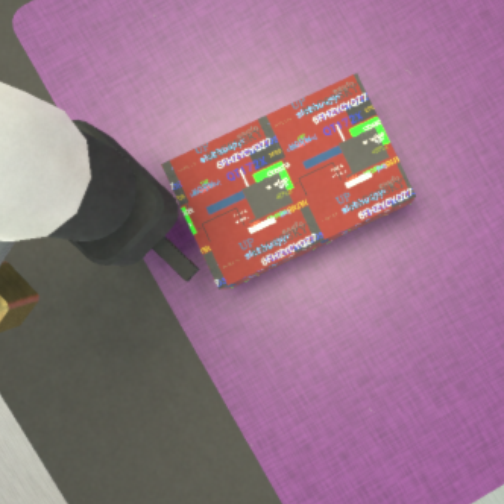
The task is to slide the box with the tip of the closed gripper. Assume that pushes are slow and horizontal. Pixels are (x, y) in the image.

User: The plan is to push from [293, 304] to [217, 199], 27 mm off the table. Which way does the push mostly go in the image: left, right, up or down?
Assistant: up

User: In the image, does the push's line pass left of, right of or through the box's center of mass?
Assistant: Left of it

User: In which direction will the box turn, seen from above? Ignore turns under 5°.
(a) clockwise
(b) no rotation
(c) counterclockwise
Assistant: a
